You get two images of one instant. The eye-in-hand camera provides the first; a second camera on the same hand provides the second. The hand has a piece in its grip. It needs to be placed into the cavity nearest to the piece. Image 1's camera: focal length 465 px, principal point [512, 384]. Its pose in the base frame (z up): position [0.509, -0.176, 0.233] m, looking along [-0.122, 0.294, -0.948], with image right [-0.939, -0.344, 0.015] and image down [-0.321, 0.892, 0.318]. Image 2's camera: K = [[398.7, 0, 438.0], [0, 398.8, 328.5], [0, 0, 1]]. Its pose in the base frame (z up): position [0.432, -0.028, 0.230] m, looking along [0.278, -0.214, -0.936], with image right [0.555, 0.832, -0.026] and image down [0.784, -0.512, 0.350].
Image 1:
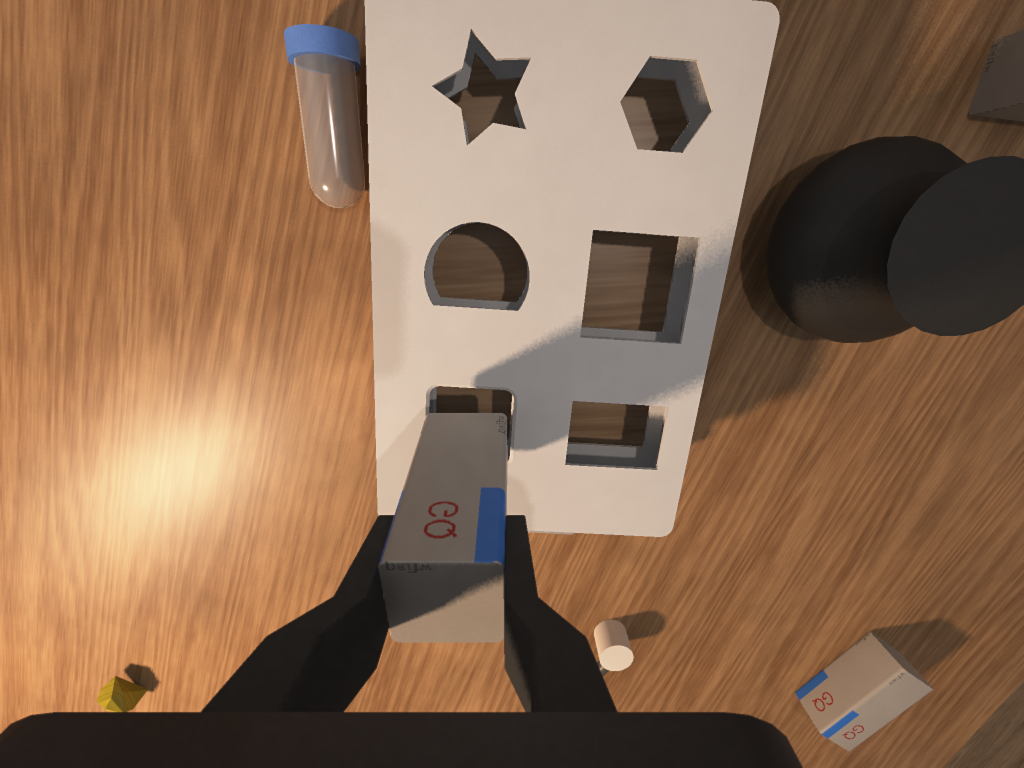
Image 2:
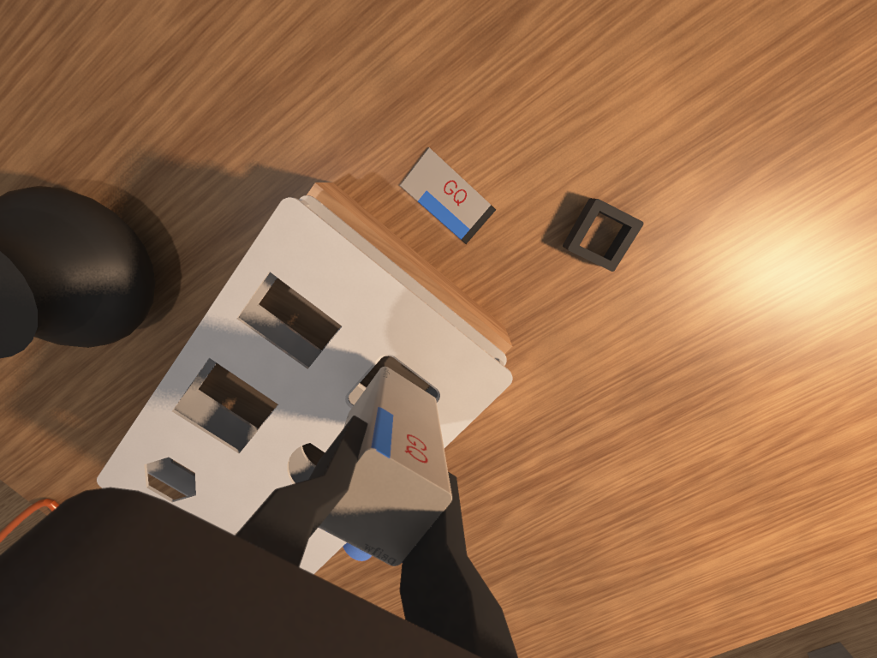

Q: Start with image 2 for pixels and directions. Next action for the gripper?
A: Tilt the piece's rear end 4° left and 8° away from the camera, pivoting on its tip. Twist it 4° clockwise, as seen from its rear end. Move the piece 2.1 mm away from the camera. Then push it straight in.
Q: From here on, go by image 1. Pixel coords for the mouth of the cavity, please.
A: [470, 428]
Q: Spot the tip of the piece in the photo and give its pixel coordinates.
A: [467, 446]
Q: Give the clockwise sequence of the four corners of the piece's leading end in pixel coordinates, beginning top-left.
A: [424, 412], [507, 412], [507, 478], [431, 478]
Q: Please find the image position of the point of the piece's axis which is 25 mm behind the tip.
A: [461, 491]
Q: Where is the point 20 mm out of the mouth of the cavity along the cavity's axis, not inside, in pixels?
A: [466, 451]
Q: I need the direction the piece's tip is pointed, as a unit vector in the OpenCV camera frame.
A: [0.00, -0.46, 0.89]
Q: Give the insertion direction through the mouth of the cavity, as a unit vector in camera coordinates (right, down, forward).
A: [-0.01, -0.32, 0.95]
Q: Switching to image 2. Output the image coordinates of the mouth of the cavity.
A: [392, 397]
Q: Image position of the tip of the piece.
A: [392, 407]
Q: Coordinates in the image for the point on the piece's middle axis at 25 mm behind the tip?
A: [389, 436]
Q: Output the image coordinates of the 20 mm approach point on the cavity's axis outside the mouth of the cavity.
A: [386, 422]
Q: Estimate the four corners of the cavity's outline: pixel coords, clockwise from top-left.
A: [386, 353], [441, 394], [398, 438], [344, 400]
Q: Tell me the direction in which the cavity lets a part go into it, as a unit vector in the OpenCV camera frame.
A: [0.03, -0.35, 0.94]
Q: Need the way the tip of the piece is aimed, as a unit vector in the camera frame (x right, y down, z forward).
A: [-0.07, -0.24, 0.97]
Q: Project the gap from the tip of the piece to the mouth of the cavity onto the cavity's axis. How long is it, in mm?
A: 11.4 mm
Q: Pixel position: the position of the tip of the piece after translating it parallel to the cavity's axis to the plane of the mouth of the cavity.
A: [395, 394]
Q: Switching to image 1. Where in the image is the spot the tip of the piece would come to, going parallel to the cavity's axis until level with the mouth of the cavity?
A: [470, 433]
